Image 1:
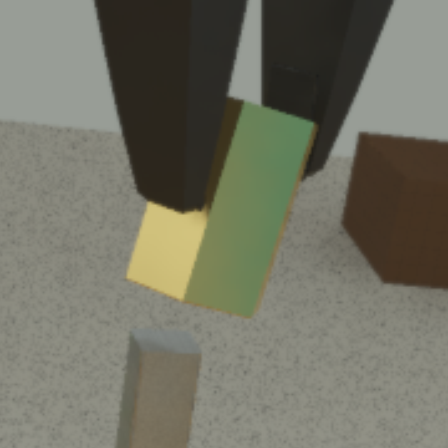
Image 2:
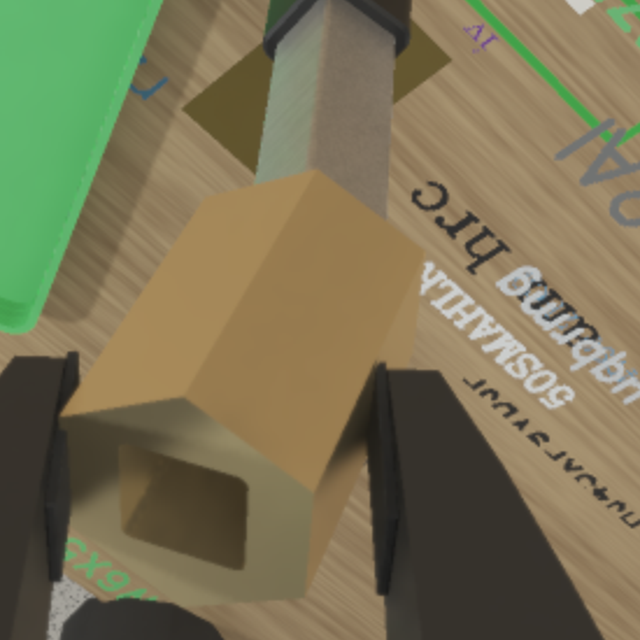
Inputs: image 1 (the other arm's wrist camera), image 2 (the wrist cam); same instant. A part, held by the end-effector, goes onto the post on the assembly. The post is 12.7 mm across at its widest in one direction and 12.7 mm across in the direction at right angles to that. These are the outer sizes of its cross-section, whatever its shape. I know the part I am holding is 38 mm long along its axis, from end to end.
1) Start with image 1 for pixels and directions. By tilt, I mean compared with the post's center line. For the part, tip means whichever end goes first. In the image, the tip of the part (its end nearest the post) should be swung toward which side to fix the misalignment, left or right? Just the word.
right

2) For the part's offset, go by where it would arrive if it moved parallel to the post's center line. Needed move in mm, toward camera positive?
-3.2 mm

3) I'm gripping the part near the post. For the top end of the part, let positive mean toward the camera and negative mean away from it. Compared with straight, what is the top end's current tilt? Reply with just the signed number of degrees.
-12

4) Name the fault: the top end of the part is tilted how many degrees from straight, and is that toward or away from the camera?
12 degrees away from the camera

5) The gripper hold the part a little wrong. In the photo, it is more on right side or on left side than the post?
Right side
